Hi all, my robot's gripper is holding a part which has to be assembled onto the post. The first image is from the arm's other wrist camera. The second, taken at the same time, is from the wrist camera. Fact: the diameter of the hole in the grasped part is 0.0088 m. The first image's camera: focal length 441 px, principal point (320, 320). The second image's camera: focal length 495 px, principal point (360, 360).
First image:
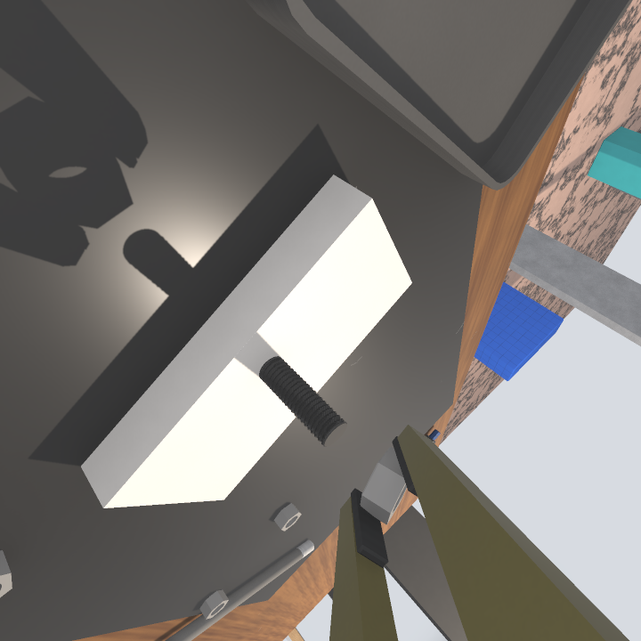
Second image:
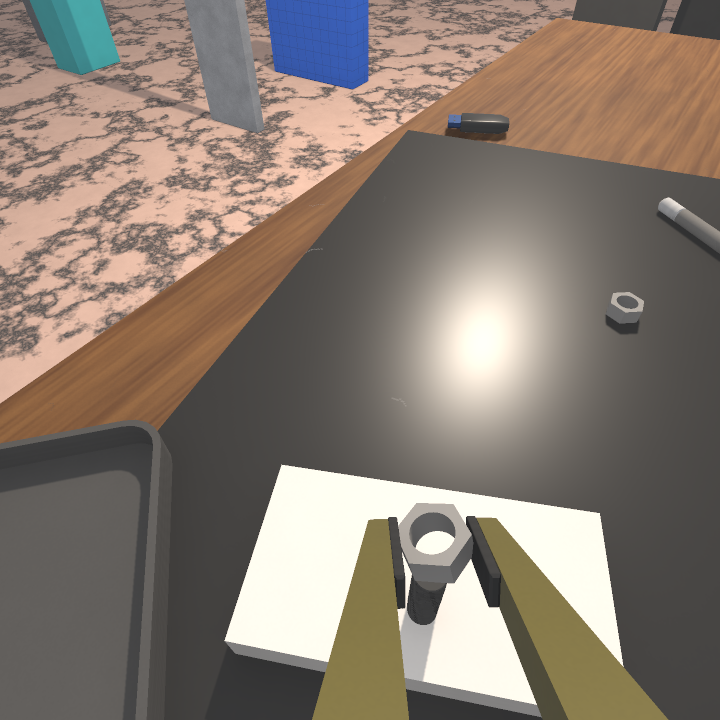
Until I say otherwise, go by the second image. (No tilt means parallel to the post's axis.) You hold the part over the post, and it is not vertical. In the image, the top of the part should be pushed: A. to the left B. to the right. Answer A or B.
B
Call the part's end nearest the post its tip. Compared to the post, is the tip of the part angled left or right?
Right.
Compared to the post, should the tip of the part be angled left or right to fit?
Left.
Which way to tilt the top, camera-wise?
Toward the camera.
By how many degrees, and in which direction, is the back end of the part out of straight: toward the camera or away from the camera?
4°, away from the camera
